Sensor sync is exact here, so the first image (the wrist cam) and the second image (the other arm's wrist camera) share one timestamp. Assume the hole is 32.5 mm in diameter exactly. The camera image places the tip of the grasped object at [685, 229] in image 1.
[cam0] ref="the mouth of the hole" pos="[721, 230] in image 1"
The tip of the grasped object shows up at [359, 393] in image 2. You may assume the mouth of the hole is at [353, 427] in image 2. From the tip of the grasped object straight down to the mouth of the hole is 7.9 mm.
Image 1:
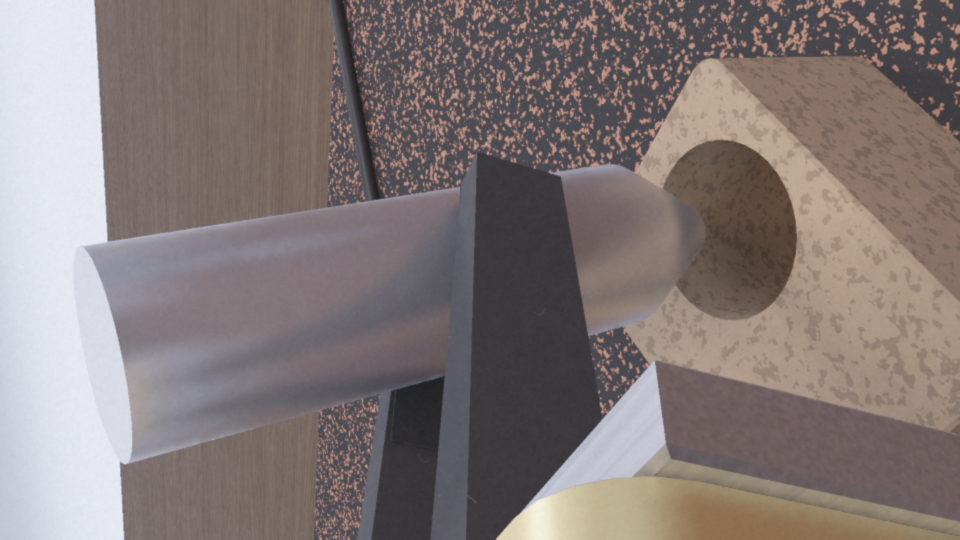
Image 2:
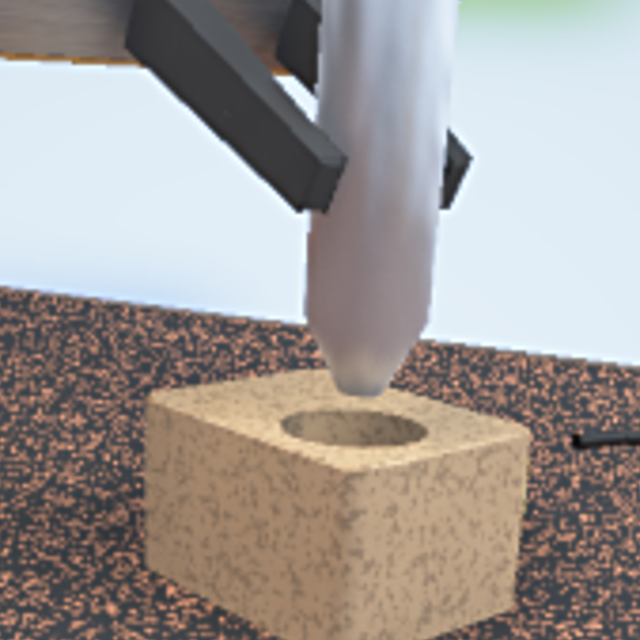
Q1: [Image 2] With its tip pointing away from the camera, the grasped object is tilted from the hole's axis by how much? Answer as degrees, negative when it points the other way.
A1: -3
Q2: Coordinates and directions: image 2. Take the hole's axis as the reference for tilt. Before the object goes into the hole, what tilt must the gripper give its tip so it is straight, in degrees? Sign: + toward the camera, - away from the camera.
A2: -3°
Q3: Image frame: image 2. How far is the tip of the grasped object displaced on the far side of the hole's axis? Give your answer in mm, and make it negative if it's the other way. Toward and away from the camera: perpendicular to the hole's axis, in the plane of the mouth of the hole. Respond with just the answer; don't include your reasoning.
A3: -1
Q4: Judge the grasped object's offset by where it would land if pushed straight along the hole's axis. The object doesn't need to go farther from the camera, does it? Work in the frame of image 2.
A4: Yes, it does.
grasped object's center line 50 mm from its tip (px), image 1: [440, 282]
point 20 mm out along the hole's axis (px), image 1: [638, 244]
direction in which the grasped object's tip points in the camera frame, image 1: [0.84, -0.18, 0.52]
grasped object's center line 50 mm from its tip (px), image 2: [379, 148]
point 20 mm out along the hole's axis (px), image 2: [358, 335]
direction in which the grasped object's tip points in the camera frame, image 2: [-0.07, 0.95, 0.30]
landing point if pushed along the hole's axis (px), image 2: [357, 429]
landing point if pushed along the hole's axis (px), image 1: [716, 224]
